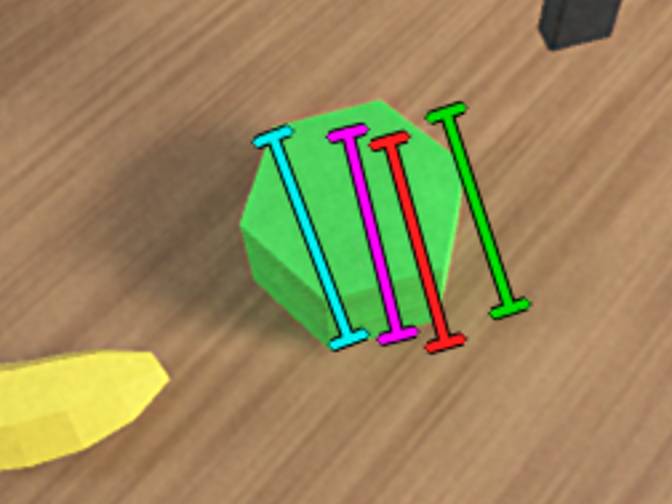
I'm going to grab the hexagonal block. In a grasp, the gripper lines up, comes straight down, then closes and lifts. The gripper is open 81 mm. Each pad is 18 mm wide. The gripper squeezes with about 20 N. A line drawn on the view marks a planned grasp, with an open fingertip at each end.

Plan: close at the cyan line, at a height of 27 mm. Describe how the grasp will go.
It's held firmly, and lifts cleanly.
